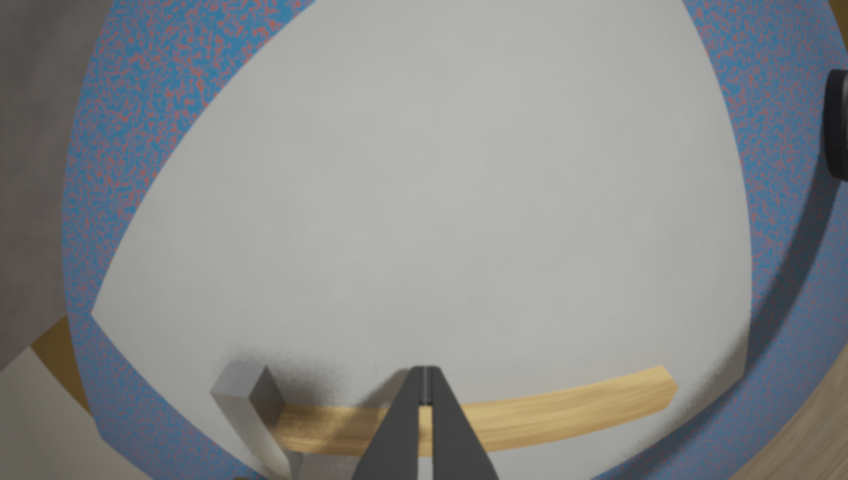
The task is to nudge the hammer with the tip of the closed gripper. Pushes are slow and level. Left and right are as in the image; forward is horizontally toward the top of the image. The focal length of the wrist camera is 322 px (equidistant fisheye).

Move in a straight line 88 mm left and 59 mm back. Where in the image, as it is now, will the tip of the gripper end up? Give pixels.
(274, 427)

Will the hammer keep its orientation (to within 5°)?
Yes

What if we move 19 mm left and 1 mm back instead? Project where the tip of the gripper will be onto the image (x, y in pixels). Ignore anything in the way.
(380, 368)

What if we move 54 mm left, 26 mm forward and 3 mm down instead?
(295, 310)

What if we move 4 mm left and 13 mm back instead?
(415, 388)

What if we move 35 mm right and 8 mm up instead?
(511, 379)
